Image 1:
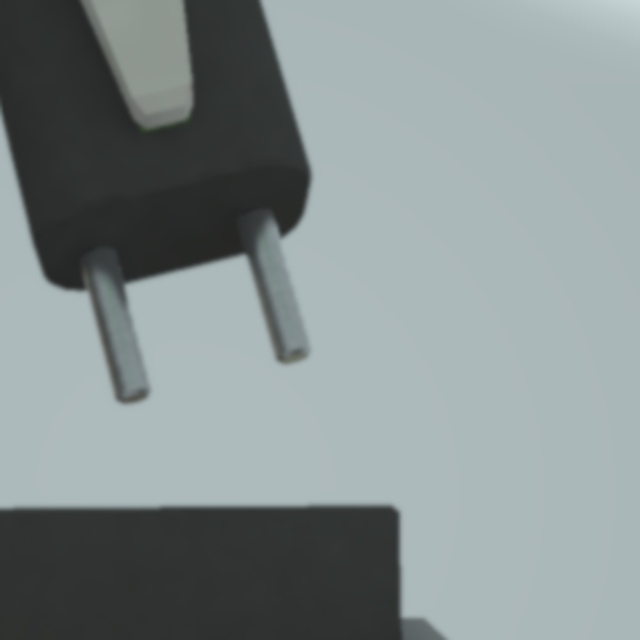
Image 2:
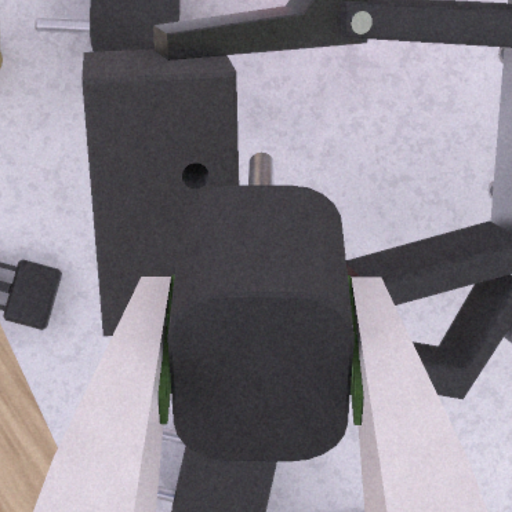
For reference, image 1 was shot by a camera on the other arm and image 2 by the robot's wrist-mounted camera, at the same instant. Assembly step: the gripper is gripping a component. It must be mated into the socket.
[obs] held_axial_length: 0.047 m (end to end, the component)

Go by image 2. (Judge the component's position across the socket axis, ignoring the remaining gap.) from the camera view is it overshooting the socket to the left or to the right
to the right
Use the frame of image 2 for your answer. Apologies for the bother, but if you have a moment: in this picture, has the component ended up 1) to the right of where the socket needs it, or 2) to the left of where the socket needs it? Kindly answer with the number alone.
1
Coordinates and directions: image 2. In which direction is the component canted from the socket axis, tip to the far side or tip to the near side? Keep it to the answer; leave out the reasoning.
near side
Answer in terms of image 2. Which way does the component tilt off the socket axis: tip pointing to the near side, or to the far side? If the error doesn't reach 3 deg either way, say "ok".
near side
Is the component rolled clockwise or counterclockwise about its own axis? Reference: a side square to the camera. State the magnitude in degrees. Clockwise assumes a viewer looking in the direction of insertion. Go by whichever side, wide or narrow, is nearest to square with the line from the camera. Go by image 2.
0 deg
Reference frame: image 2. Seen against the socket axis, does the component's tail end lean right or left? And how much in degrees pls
left, 12 deg
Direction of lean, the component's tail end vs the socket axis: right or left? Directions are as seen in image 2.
left
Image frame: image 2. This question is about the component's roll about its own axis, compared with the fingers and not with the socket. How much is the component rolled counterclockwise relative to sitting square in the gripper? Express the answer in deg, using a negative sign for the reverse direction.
0
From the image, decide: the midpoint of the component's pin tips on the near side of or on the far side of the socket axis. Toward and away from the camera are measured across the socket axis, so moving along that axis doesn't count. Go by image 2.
near side
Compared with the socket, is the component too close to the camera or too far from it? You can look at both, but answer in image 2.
Too close
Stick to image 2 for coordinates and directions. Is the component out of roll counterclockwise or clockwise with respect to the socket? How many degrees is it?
0 deg
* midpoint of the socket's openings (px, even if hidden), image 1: (153, 508)
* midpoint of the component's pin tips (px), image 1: (214, 379)
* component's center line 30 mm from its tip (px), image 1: (151, 144)
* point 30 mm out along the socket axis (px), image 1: (151, 266)
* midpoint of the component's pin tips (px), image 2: (261, 208)
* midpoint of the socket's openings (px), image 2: (197, 223)
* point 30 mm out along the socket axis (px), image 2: (212, 283)
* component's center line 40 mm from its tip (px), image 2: (260, 354)
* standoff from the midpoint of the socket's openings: 14.4 mm
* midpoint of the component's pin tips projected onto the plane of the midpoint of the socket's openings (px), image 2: (250, 183)
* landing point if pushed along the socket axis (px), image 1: (216, 504)
